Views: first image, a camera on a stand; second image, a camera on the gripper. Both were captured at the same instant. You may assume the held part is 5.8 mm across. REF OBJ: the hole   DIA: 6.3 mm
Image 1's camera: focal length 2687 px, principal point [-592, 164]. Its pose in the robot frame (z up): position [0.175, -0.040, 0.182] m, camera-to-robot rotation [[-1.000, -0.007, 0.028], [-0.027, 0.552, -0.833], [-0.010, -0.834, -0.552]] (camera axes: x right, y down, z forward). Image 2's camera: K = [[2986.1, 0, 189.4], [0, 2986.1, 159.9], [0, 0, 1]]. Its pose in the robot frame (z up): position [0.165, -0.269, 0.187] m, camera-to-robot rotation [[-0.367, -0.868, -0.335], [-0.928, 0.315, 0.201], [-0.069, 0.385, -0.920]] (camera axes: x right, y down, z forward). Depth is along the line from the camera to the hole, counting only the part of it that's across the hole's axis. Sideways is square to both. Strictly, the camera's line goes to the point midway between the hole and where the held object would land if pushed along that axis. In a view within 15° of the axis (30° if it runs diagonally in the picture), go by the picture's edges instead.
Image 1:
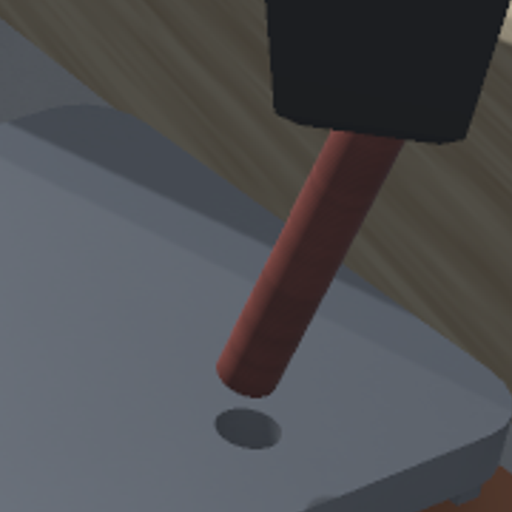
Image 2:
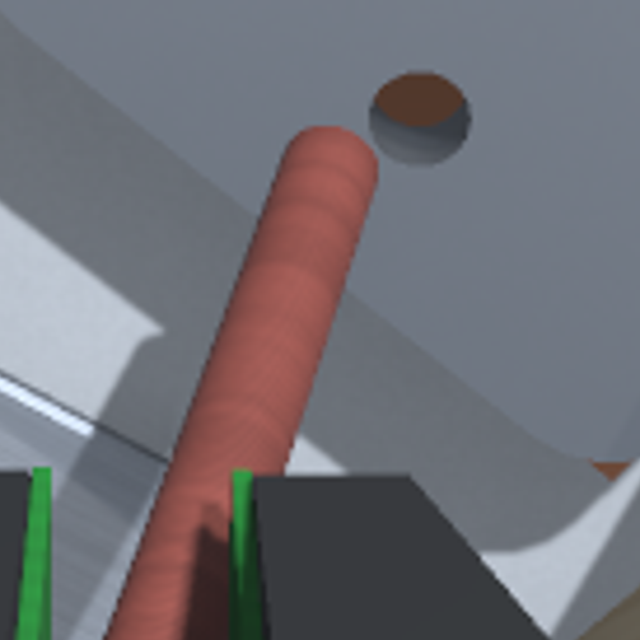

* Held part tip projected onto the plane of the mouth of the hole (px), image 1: [228, 457]
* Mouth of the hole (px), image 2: [419, 119]
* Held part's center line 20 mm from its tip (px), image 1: [317, 236]
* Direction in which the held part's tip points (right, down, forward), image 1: [-0.10, 0.69, 0.72]
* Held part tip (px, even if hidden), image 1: [244, 378]

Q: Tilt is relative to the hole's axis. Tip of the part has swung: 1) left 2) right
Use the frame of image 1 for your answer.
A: 1
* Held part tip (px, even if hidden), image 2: [332, 160]
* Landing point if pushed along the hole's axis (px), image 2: [336, 101]

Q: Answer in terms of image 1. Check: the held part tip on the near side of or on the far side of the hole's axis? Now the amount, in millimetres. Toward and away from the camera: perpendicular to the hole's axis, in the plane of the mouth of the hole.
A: Near side, 5.1 mm
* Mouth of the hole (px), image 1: [248, 428]
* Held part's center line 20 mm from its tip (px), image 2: [263, 363]
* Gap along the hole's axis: 9.5 mm
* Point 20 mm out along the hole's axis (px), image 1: [283, 261]
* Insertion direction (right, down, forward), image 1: [0.01, 0.83, 0.55]

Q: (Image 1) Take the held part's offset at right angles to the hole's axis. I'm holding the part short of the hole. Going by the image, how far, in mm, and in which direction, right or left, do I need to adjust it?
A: 1.2 mm, right

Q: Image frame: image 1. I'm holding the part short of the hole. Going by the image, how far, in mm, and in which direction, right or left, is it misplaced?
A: 1.2 mm, left

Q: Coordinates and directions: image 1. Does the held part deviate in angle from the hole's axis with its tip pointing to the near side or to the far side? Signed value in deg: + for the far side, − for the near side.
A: +10

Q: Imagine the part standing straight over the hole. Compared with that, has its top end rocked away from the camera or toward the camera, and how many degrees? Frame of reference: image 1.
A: Toward the camera, 10 degrees.
